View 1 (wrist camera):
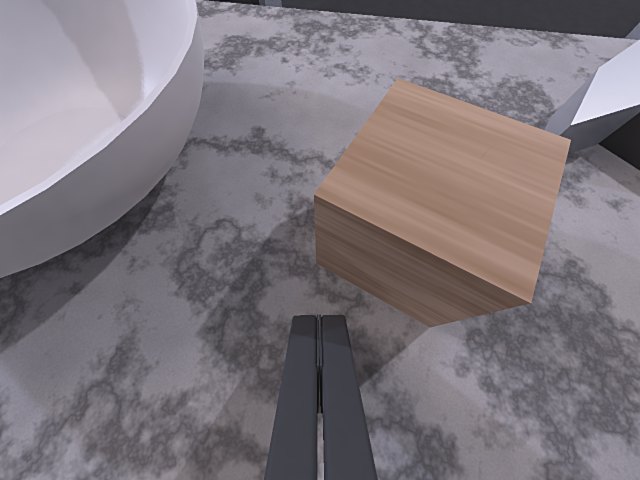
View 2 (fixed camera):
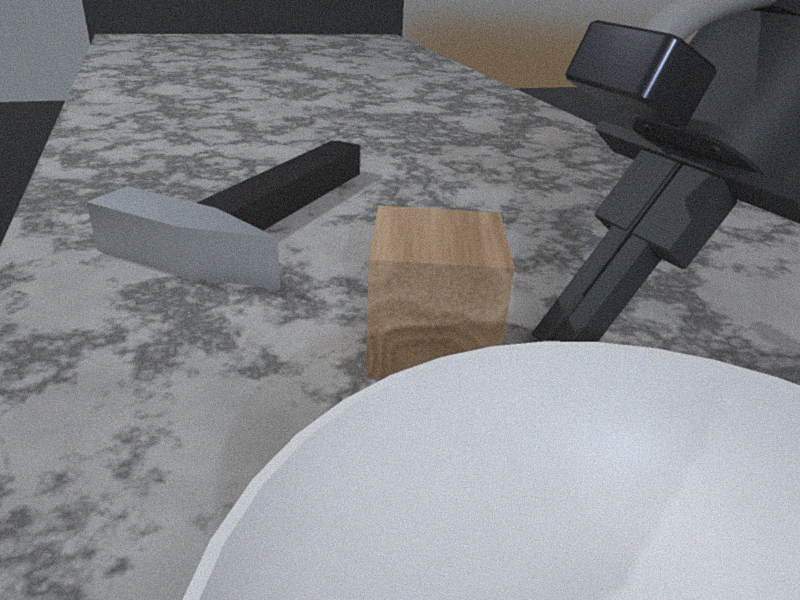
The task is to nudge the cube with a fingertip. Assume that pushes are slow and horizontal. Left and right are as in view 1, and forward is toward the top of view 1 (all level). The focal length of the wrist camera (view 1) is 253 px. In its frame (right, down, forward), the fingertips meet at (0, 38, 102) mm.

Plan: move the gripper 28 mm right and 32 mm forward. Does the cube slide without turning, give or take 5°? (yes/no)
yes
